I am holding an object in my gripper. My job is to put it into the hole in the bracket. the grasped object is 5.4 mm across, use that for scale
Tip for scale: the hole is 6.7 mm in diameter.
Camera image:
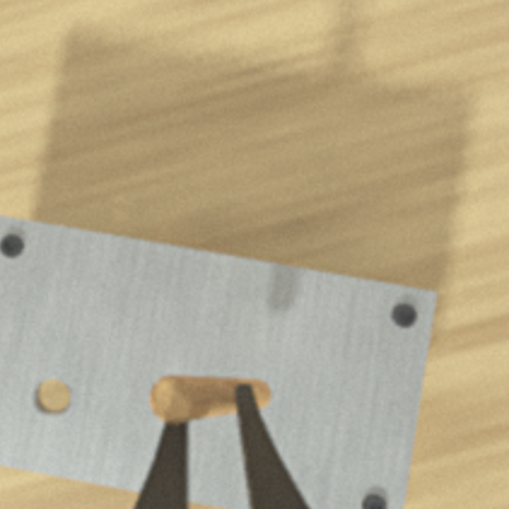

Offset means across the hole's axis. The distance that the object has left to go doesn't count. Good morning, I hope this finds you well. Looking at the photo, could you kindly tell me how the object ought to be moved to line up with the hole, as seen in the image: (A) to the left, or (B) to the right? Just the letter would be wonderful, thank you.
A
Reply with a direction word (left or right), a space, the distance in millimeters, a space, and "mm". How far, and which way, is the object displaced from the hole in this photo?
right 38.7 mm
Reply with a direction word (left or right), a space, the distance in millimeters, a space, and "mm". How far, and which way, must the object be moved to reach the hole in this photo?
left 38.7 mm
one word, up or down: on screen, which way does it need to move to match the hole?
down
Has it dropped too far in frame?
No
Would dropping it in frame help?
Yes
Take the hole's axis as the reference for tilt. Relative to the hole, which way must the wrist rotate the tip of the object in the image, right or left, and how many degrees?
Left, 12 degrees
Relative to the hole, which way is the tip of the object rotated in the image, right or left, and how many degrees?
Right, 12 degrees
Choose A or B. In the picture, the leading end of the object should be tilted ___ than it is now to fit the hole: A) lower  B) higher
B
